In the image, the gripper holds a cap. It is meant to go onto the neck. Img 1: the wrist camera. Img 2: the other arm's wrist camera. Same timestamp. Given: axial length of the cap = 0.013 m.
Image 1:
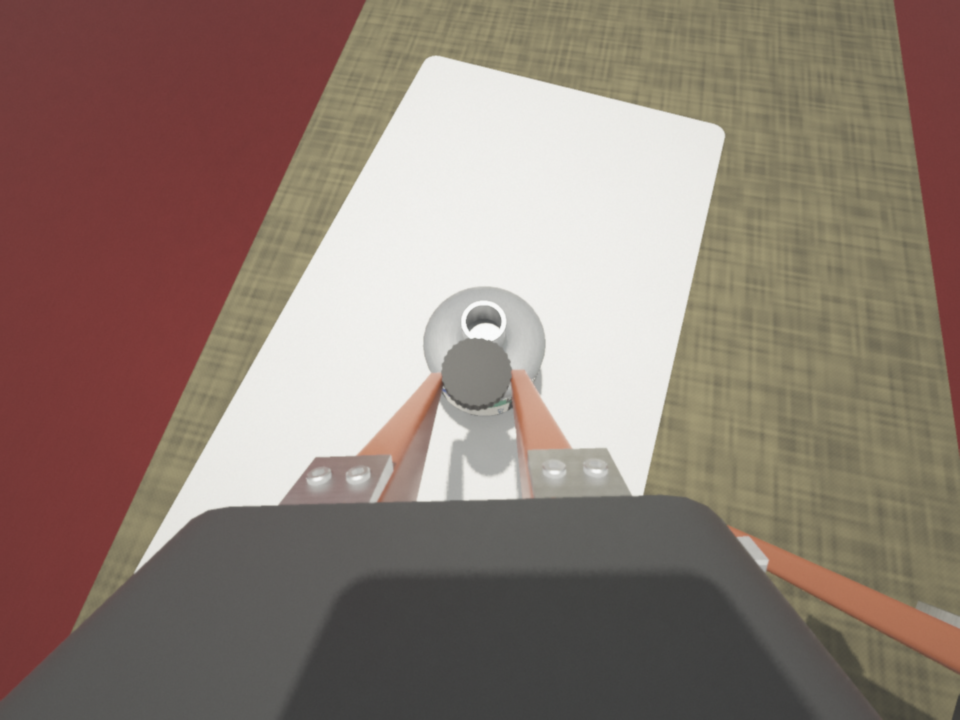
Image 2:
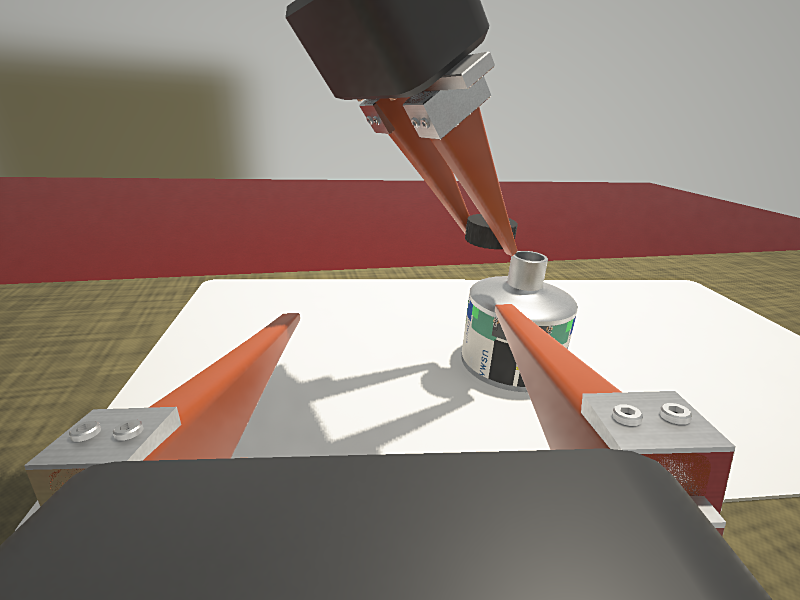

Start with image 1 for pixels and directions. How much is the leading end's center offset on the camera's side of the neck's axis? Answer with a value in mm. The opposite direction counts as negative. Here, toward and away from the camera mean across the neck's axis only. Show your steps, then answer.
Image 1: leading end at [476, 377], neck at [483, 321]
Image 2: leading end at [489, 240], neck at [529, 256]
Let g be the gap along the axis, d the offset away from image 1's camera, and s the offset to the right in image 1
s ≈ -5.0 mm
In image 1 it looks -24.8 mm out along the axis: 0.39 g + 0.92 d + 0.03 s = -24.8
In image 2 it looks 5.5 mm out along the axis: 0.95 g + 0.22 d - 0.2 s = 5.5
Solving: g = 12.1 mm, d = -31.9 mm
Answer: 31.9

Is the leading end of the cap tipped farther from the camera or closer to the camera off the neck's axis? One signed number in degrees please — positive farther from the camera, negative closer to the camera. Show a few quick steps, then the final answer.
If it were straight, the cap would be seen about 15° from end-on
It's seen about 14° from end-on
Its top leans 15 - 14 = 1° closer to the camera, so its leading end points farther from the camera
Answer: 1

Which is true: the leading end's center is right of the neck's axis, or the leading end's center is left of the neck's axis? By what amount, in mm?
Left, 5.0 mm

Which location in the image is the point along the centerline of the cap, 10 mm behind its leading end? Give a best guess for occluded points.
[476, 372]

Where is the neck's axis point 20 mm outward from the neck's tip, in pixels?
[483, 303]

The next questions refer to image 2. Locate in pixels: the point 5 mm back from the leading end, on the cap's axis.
[490, 233]

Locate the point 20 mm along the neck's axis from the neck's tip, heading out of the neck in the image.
[535, 225]

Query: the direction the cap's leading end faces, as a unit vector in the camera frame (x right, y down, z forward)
[-0.07, 0.90, 0.44]

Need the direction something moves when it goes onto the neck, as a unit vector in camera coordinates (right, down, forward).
[-0.05, 0.91, 0.41]

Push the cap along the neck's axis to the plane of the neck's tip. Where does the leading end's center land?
[486, 260]

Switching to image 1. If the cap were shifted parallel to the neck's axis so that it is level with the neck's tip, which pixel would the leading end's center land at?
[477, 384]

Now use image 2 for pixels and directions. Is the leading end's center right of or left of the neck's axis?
Left
